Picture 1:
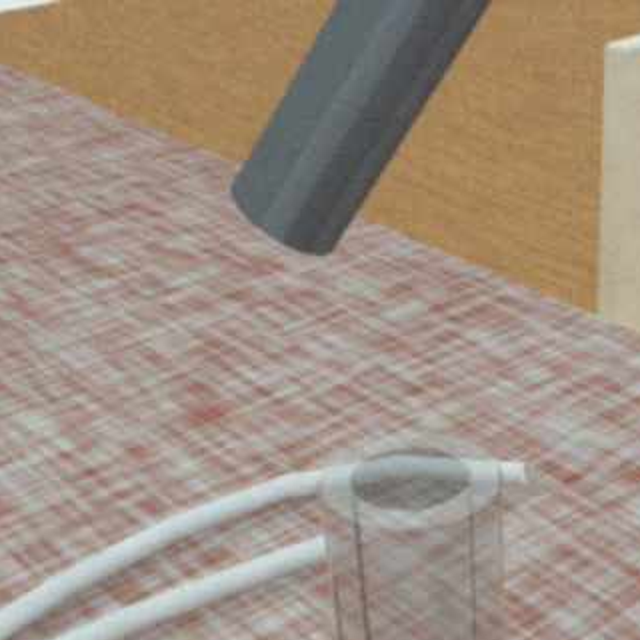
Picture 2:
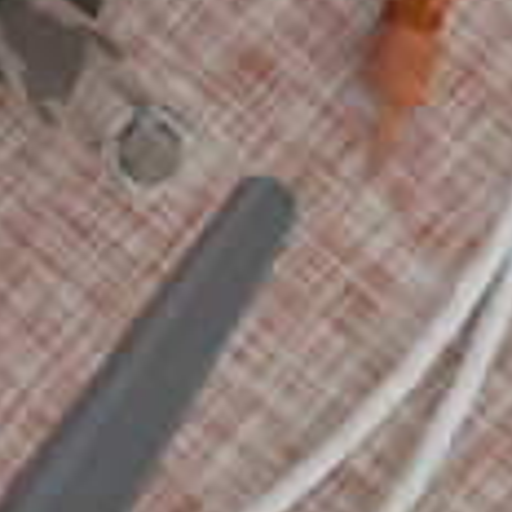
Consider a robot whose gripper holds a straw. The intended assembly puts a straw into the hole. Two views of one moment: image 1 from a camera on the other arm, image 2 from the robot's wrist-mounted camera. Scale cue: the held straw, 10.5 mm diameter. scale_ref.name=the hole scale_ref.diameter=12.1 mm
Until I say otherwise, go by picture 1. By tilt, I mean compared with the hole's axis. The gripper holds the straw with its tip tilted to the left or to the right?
The tip is tilted to the left.
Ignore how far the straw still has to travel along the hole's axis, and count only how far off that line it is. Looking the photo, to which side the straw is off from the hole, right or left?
Left
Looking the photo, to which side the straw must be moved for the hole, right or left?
Right
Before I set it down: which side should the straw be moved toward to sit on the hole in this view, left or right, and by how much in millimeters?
Right, 9.7 millimeters
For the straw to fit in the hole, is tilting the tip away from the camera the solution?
No
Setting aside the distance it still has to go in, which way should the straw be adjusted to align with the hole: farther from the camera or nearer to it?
Nearer
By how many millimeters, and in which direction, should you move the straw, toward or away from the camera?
2.4 mm toward the camera
